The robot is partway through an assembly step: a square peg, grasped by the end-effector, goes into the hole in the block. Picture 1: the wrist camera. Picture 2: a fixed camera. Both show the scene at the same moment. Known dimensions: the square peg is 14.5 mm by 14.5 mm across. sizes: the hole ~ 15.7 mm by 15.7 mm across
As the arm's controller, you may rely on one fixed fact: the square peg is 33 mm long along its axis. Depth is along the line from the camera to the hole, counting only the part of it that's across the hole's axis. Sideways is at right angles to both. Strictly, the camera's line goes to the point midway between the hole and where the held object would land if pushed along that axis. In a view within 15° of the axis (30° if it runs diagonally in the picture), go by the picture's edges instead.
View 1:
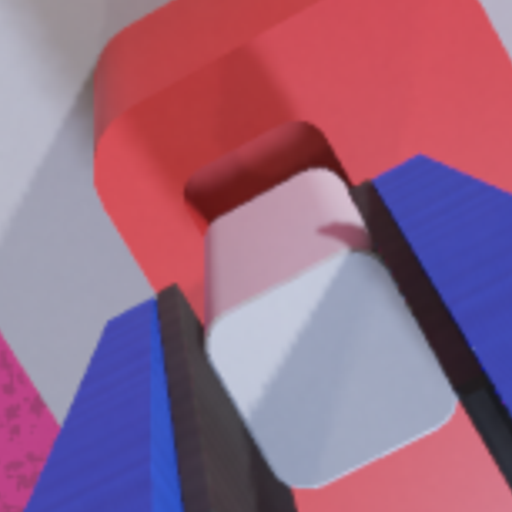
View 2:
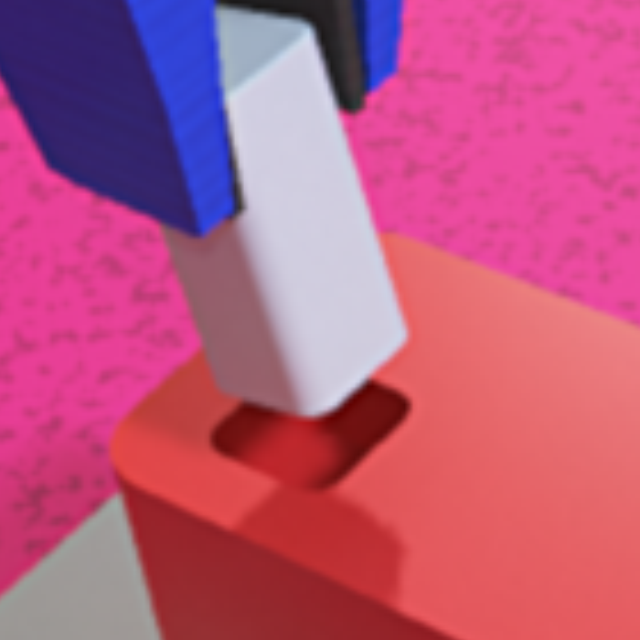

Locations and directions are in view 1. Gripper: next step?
Tilt the square peg's back end 9 deg away from the camera, pivoting on its tip. Move the square peg 2.1 mm towards the camera. Then guide it straight in.

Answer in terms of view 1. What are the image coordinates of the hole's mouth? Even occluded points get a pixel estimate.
[277, 211]

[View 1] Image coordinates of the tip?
[298, 261]

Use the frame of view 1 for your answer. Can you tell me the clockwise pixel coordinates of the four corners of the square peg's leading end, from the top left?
[192, 231], [328, 157], [405, 291], [269, 363]

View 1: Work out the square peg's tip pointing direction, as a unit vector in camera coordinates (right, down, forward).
[0.14, -0.11, 0.98]

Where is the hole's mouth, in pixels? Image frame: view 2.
[310, 422]

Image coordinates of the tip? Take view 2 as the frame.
[312, 361]

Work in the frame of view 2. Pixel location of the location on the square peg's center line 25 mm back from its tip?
[236, 135]

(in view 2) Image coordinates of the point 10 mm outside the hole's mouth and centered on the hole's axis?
[293, 343]

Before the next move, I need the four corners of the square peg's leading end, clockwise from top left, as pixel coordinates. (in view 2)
[205, 390], [305, 302], [419, 332], [319, 424]

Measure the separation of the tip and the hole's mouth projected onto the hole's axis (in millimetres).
8.8 mm

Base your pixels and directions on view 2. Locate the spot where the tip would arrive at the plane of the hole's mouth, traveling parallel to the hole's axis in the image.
[326, 430]

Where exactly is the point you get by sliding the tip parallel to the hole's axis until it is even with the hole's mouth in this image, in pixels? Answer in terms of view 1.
[286, 229]

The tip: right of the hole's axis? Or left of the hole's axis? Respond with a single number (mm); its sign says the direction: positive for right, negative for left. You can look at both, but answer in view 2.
+1.3

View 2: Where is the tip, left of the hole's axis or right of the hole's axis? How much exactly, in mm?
right, 1.3 mm
